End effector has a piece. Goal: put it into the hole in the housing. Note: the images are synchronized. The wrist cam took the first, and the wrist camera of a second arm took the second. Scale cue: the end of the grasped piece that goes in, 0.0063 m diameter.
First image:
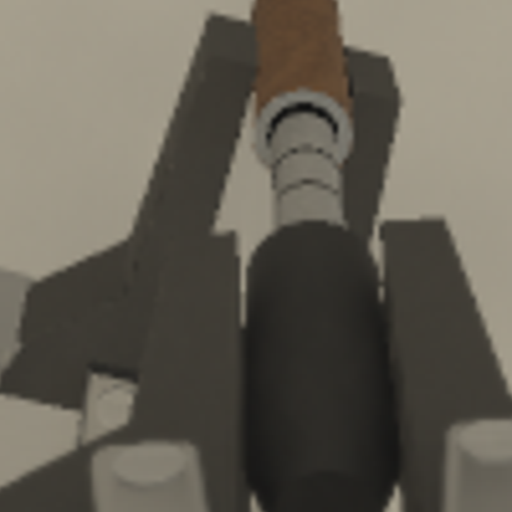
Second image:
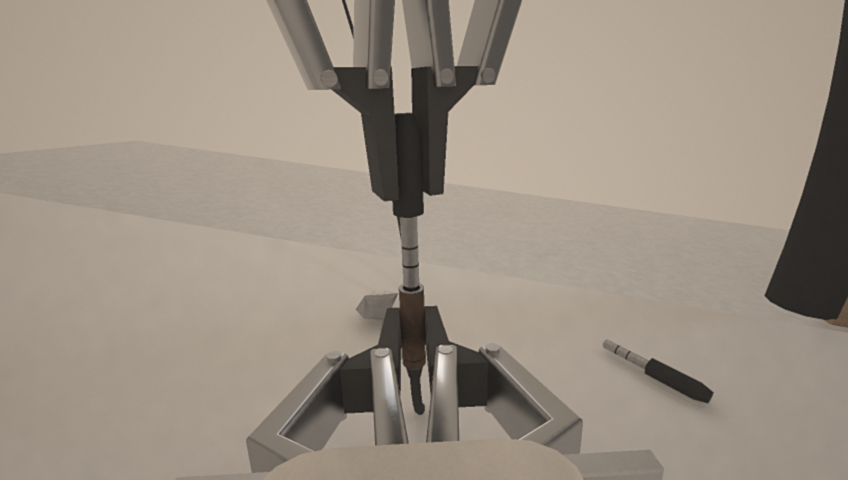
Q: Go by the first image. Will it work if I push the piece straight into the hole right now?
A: Yes. It's lined up and straight, so slide it straight in.
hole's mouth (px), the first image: (303, 135)
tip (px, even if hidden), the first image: (303, 139)
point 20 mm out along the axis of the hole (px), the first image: (308, 224)
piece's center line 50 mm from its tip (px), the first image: (319, 405)
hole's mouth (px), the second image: (411, 287)
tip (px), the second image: (411, 285)
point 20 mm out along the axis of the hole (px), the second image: (409, 240)
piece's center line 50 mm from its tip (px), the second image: (406, 158)
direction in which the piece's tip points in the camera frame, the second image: [0.03, 0.93, 0.36]
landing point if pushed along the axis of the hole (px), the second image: (411, 287)
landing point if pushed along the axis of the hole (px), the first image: (303, 136)
